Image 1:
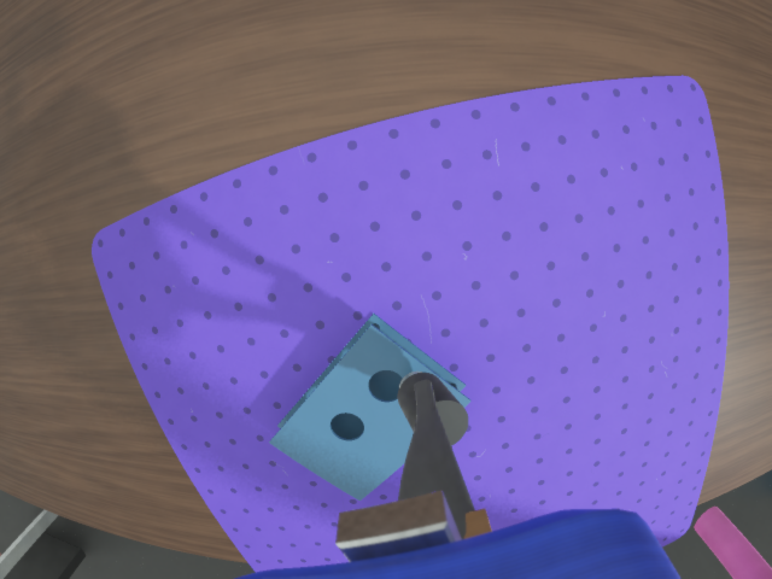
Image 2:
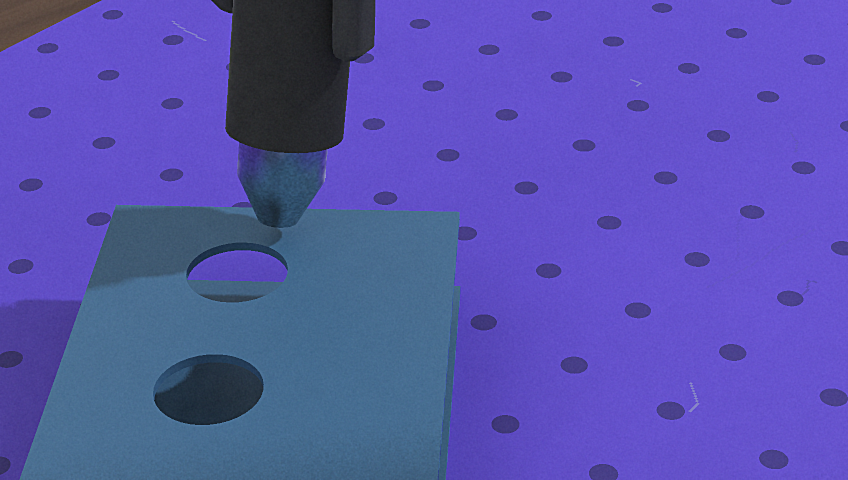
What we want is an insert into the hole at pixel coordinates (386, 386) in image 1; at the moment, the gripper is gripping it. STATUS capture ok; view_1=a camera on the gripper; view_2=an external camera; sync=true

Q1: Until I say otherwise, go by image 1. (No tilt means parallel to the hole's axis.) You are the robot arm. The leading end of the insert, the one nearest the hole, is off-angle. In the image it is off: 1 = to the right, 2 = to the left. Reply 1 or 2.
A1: 2
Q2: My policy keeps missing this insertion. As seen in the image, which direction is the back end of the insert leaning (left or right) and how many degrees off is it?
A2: Right, 12.4 degrees
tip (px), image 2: (277,219)
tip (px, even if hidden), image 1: (411,380)
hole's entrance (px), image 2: (237,271)
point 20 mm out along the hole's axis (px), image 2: (228,179)
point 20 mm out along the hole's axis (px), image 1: (385,406)
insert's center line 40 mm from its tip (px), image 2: (293,12)
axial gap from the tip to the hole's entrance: 3.4 mm
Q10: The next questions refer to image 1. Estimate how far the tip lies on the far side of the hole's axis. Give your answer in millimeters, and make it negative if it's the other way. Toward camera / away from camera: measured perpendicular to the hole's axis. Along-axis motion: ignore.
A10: -5.3
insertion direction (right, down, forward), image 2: [0.02, 0.82, 0.58]
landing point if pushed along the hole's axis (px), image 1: (411,377)
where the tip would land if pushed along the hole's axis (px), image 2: (278,234)
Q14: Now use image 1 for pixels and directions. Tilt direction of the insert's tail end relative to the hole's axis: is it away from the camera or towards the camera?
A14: towards
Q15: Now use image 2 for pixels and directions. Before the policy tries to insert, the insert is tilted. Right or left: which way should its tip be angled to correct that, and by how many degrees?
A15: Right, 8.1 degrees
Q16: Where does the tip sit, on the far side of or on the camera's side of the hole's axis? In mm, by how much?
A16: far side, 10.6 mm
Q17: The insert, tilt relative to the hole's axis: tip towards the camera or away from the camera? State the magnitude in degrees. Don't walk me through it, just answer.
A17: towards, 10.8 degrees
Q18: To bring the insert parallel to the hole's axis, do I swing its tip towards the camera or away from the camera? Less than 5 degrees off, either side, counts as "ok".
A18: away
